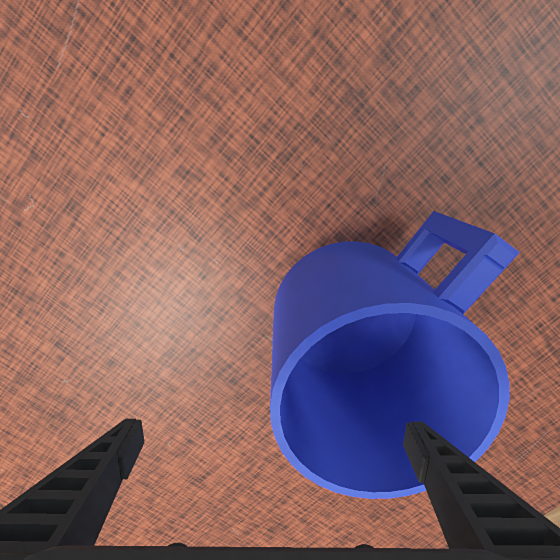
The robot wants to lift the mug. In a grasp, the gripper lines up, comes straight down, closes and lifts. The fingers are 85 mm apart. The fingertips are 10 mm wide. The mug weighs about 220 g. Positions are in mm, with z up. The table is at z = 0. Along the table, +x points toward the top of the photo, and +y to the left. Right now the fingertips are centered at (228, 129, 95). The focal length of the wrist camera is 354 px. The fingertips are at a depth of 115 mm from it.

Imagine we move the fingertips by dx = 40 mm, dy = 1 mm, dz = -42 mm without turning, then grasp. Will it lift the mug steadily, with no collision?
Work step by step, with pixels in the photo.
Open fingertips: (165, 272) and (378, 274)
Their height above the table: 53 mm
Way in: a finger hits the mug at (404, 304).
Answer: No
